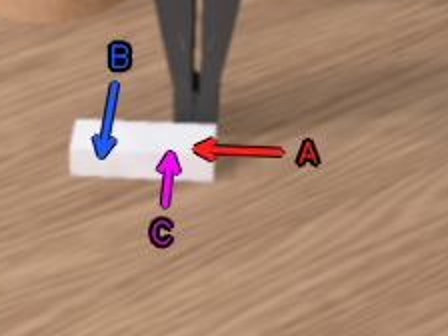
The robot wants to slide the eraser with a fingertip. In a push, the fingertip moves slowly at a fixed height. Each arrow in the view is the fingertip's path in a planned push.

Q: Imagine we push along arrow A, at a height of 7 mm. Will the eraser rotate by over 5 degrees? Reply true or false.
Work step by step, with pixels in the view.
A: The push goes from (280, 152) to (196, 148).
In the view, it goes mostly left.
The center of mass is at (143, 150).
The push's line passes through the center of mass.
Pushing left, through the center of mass, slides it with almost no turn.
Answer: false
